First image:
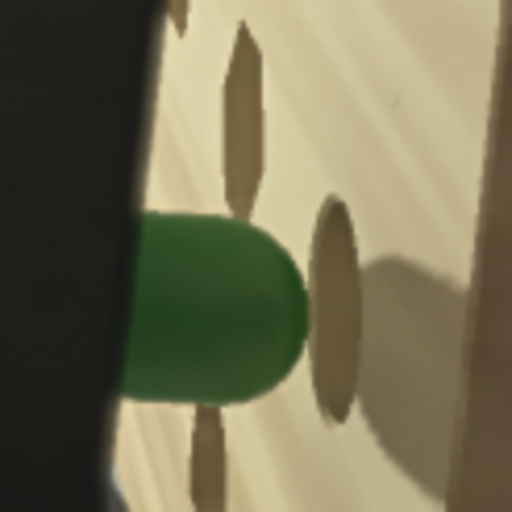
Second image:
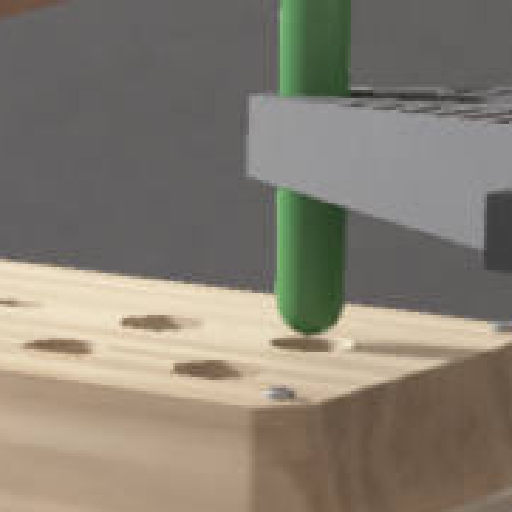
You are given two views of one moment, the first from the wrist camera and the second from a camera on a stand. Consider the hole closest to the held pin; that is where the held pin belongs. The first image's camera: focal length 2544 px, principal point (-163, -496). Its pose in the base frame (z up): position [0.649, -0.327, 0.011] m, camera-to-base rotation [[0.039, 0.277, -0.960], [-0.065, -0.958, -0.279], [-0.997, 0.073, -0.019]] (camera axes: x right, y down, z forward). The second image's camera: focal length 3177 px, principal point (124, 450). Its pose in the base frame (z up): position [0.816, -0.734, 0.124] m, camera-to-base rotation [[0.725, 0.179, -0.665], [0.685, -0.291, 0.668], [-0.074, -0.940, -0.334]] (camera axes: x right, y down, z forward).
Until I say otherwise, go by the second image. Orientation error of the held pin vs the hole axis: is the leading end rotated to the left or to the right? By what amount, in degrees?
0 degrees
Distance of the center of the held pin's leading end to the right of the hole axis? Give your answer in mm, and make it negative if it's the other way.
0
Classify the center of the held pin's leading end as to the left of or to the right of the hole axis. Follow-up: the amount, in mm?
0 mm
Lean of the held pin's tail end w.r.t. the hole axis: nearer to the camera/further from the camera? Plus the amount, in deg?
0 degrees
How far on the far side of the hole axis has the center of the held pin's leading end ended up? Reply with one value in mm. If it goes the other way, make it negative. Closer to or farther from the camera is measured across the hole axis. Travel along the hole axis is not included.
0
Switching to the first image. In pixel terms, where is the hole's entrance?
(333, 310)
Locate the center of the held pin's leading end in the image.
(306, 315)
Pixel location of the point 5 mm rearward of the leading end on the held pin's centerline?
(215, 309)
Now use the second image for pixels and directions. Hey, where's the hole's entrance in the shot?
(311, 343)
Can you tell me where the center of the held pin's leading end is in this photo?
(310, 334)
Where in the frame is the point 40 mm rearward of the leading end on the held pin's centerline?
(315, 54)
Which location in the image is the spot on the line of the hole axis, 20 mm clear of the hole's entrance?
(314, 205)
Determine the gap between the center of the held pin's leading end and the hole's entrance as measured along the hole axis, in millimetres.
1 mm
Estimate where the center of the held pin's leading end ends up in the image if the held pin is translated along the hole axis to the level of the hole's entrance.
(309, 343)
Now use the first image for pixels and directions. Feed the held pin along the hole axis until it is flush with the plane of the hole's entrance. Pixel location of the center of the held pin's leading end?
(332, 316)
